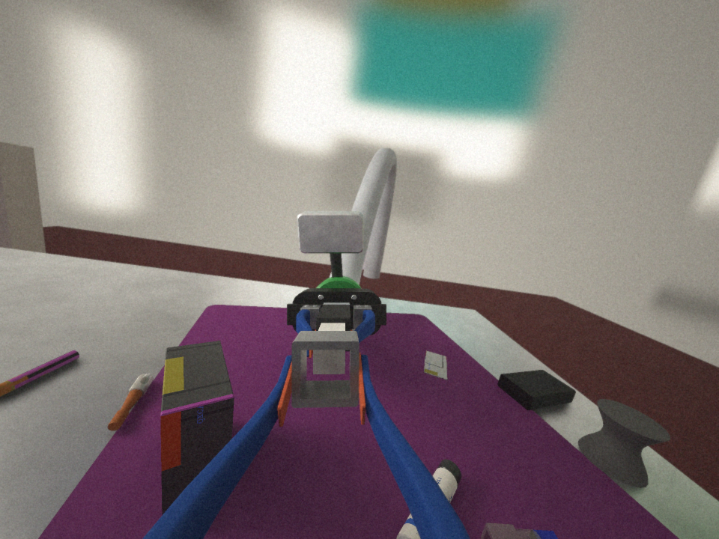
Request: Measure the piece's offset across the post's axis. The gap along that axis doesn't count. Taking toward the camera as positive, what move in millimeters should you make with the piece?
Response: -1.9 mm
